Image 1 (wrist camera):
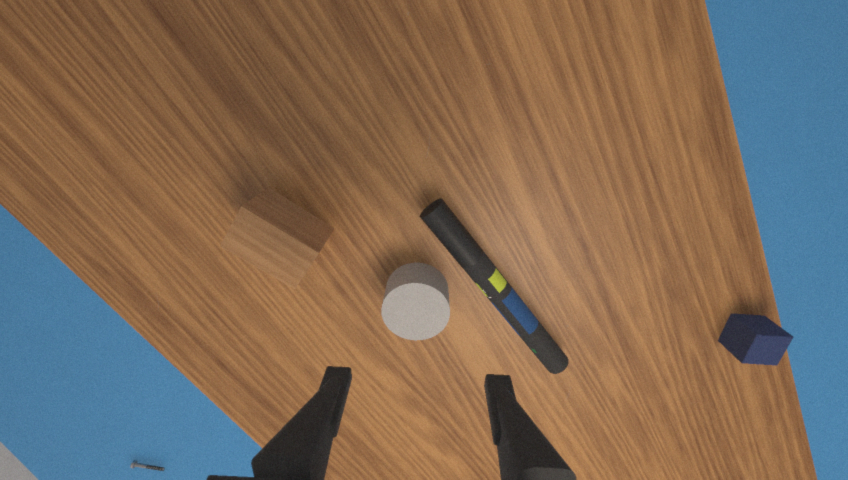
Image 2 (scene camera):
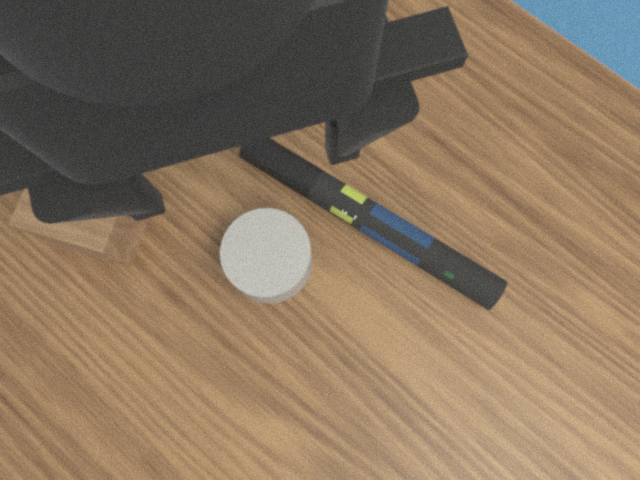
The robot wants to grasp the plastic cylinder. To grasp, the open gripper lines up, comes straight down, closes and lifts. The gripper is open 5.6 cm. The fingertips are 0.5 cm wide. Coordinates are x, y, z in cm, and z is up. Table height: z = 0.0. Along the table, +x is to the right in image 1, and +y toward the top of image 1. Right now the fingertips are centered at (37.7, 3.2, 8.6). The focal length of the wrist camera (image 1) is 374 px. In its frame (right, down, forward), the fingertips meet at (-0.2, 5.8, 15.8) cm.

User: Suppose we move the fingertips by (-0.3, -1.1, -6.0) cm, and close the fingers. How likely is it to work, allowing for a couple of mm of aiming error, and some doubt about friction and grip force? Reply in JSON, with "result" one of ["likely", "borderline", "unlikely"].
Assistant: {"result": "borderline"}
